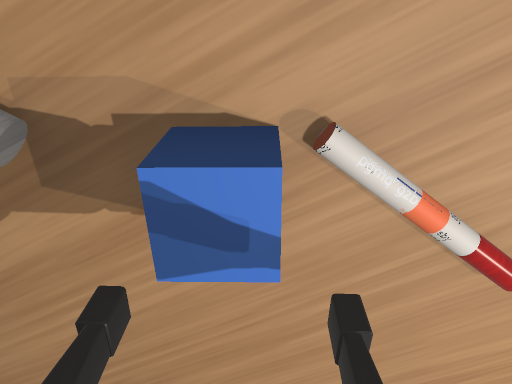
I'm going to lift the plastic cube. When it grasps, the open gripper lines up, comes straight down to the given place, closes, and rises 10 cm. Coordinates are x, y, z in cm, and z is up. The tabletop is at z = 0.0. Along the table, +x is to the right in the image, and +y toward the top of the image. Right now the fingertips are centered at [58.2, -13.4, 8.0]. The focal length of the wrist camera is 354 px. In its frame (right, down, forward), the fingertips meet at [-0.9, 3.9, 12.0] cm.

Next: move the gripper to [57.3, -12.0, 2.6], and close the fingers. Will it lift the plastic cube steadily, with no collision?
Yes
